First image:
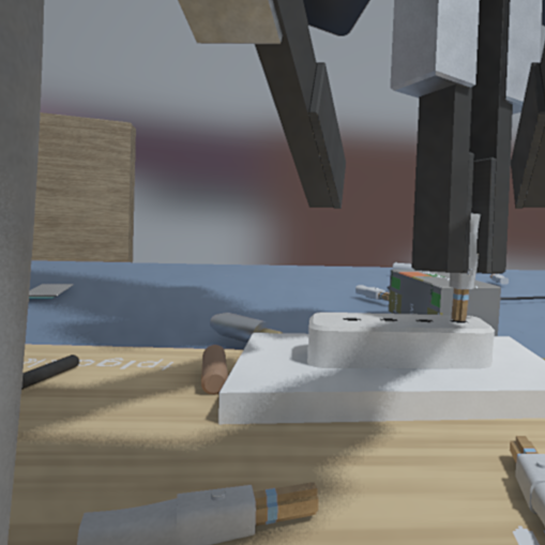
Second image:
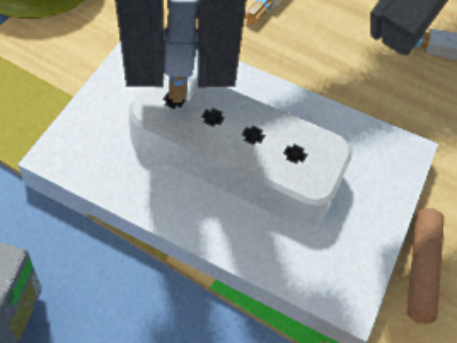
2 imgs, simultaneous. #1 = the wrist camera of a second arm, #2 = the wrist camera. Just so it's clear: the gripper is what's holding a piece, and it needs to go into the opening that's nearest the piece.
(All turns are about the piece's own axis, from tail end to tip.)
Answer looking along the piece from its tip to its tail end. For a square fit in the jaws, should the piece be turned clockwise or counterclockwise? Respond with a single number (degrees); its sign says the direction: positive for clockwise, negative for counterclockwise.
-0.2
